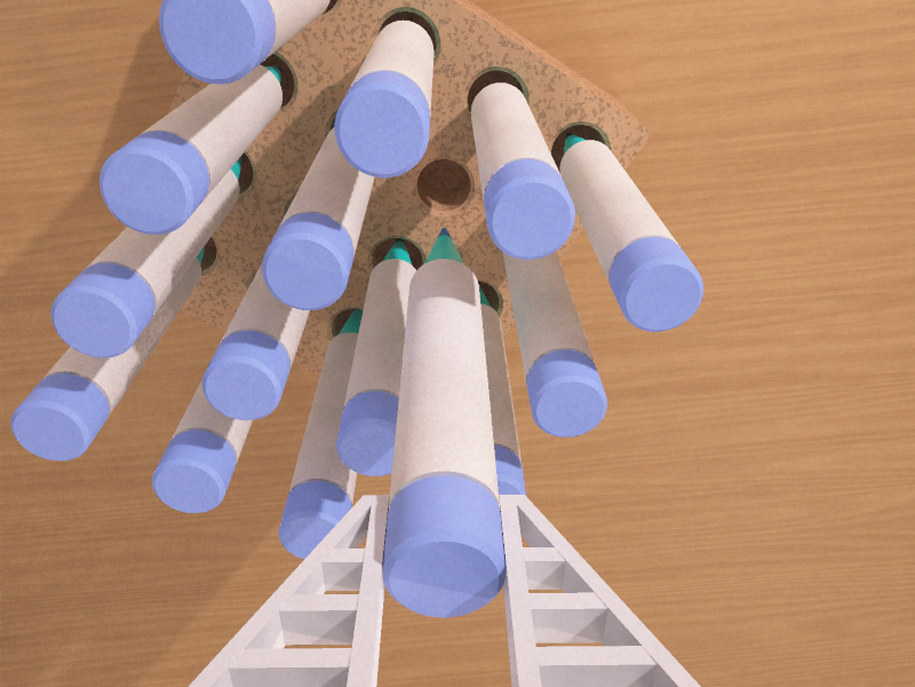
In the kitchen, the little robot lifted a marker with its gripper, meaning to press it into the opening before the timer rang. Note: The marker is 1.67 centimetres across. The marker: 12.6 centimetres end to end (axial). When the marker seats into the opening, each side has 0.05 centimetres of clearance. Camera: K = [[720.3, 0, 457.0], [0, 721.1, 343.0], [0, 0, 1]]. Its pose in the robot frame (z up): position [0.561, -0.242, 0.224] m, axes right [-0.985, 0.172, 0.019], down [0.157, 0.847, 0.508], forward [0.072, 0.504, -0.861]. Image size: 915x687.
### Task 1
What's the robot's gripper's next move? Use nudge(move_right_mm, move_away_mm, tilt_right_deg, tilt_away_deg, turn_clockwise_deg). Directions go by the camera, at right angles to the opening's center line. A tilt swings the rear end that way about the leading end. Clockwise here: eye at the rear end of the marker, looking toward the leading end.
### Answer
nudge(0.0, -0.4, 0, 0, 0)
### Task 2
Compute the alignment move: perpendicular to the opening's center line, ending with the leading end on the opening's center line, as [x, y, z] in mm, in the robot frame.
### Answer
[-0.1, -0.4, 0.0]
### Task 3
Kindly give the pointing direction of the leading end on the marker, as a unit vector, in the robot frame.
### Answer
[0.00, 0.00, -1.00]
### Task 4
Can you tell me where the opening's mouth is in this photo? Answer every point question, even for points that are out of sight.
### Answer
(443, 187)
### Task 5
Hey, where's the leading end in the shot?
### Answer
(444, 230)
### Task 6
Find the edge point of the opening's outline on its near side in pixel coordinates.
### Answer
(443, 160)
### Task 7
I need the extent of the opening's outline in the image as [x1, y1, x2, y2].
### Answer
[417, 160, 470, 212]
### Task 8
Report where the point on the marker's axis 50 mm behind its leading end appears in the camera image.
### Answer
(444, 314)
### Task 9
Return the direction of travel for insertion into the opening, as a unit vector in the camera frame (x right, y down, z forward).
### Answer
[-0.02, -0.51, 0.86]
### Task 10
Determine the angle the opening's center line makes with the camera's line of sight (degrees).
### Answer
18 deg
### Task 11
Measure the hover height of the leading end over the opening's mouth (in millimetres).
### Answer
37 mm
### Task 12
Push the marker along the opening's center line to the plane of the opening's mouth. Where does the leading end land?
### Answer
(443, 188)
